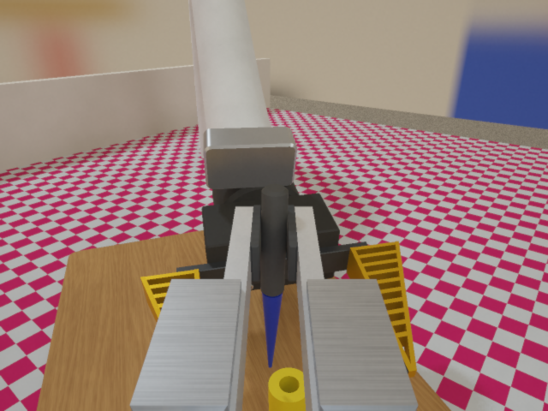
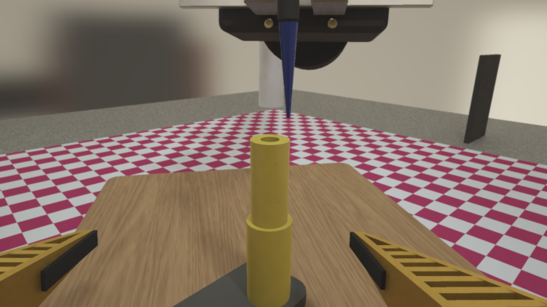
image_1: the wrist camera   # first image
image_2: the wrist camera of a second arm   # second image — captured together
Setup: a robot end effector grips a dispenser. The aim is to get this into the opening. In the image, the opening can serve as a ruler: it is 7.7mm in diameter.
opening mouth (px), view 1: [289, 384]
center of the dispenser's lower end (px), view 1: [270, 366]
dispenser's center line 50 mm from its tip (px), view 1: [273, 251]
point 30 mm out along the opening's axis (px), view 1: [290, 321]
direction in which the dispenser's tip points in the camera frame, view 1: [-0.02, 0.90, 0.44]
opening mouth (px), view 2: [269, 139]
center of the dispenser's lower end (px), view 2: [288, 117]
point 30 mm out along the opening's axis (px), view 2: [270, 61]
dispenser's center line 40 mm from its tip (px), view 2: [288, 6]
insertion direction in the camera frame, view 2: [-0.01, 0.95, 0.31]
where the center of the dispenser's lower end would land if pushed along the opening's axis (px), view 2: [287, 140]
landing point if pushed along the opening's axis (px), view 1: [270, 383]
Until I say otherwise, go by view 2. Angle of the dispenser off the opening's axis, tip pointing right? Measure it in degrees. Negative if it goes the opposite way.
1
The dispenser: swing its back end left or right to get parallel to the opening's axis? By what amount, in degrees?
right, 1°
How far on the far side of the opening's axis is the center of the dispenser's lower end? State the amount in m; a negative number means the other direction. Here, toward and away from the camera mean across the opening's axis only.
-0.0011
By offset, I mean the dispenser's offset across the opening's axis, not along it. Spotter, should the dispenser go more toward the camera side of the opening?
No
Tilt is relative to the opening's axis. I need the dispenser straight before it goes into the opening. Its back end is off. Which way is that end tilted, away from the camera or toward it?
Away from the camera.
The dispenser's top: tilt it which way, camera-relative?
Toward the camera.
